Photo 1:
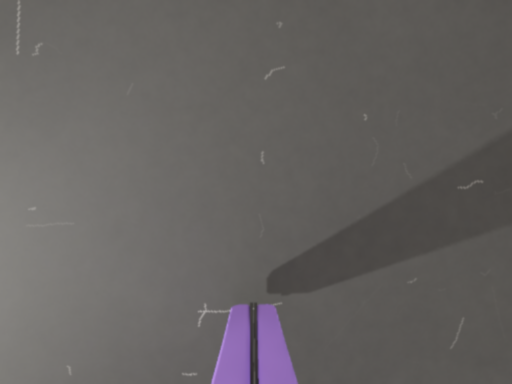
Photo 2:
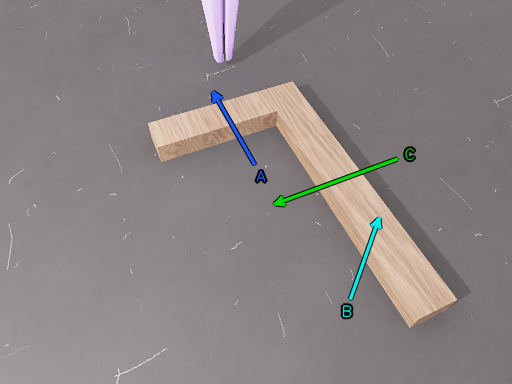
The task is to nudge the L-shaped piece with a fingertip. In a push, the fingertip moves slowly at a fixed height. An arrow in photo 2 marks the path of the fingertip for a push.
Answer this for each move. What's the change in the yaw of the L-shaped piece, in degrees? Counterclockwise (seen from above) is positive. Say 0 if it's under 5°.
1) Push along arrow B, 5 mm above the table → 13
